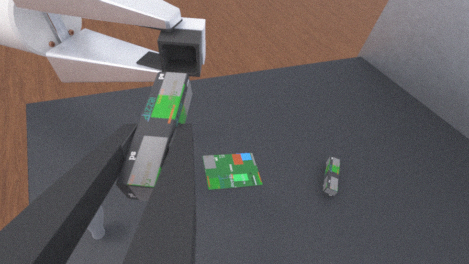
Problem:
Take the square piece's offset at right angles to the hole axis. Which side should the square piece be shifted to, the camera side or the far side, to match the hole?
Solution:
The camera side, 3.1 mm.
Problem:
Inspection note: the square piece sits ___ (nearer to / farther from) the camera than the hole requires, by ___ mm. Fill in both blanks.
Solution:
Farther from, 3.1 mm
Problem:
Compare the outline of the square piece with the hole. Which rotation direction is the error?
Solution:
Counterclockwise
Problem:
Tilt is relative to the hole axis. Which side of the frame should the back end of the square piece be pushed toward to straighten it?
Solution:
Right
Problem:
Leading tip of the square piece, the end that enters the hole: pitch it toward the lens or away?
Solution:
Away
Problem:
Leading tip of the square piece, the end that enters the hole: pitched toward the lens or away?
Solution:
Toward the lens
